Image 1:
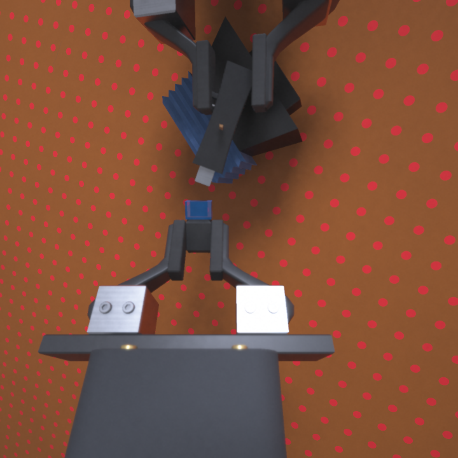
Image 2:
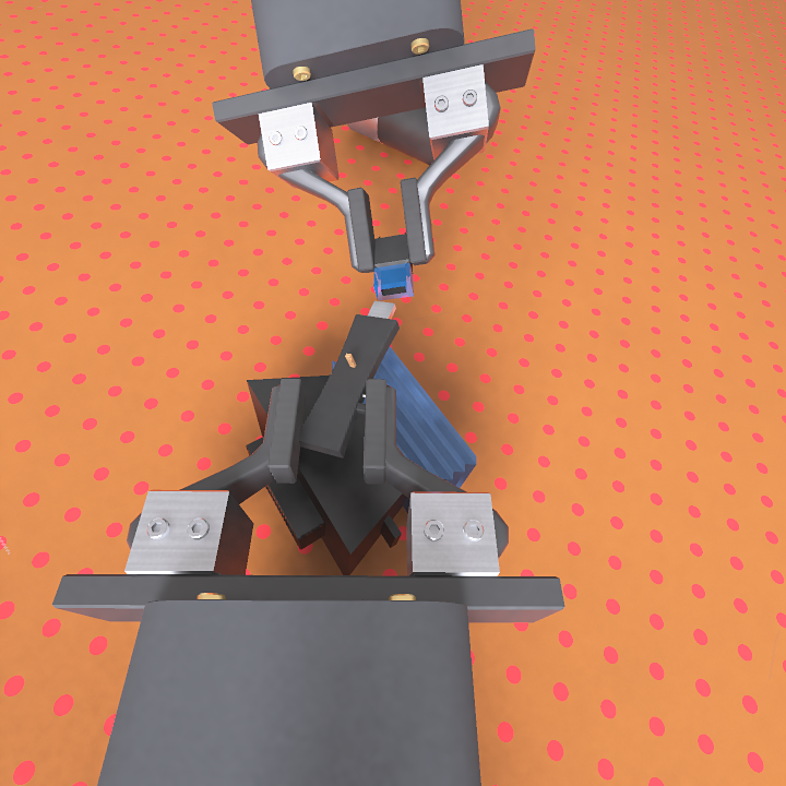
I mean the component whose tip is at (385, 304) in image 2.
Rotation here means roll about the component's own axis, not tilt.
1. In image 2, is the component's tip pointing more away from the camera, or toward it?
Away
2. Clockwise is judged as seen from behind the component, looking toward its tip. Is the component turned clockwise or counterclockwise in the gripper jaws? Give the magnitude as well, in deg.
14° counterclockwise
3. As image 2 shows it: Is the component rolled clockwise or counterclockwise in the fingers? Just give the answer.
Counterclockwise
